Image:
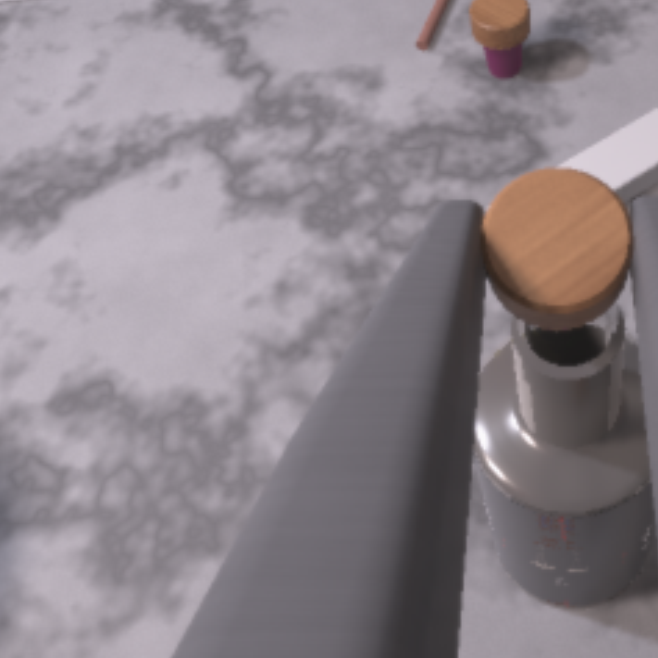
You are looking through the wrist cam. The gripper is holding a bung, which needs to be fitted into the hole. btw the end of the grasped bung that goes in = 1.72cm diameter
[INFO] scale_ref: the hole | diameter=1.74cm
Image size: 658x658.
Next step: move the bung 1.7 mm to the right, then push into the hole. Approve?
No. Tilt the bung's upper end 16° further from the camera, pivoting on its tip. Then make that move, and guide it straight in.
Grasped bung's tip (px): [558, 294]
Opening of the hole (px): [568, 326]
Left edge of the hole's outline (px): [524, 328]
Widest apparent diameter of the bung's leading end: 74 px
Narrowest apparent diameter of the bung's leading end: 71 px
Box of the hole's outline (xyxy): [524, 289, 611, 366]
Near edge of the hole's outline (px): [569, 366]
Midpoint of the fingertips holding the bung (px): [557, 232]
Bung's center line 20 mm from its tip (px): [557, 262]
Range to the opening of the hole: 18.9 cm
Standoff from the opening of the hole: 12.8 mm
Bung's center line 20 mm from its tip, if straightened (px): [555, 234]
